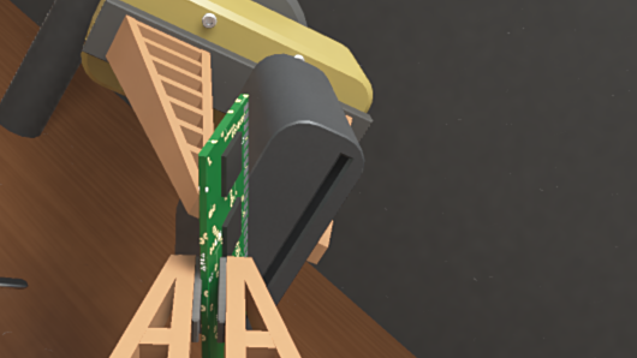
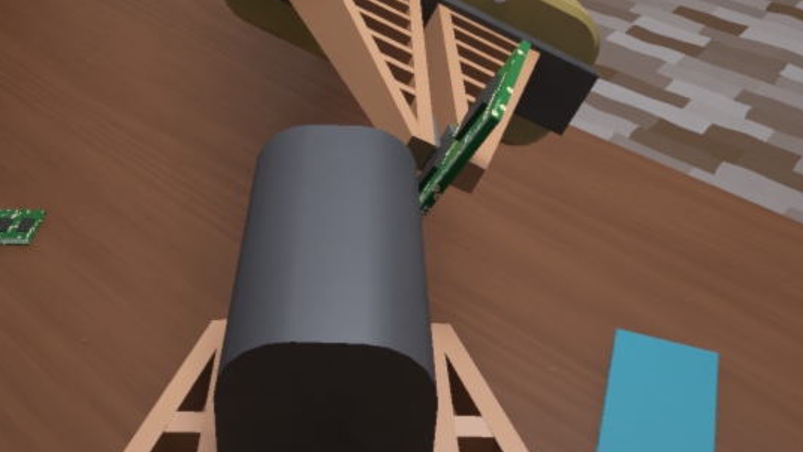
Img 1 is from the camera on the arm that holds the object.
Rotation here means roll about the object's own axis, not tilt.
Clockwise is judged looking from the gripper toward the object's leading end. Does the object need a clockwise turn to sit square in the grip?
Yes
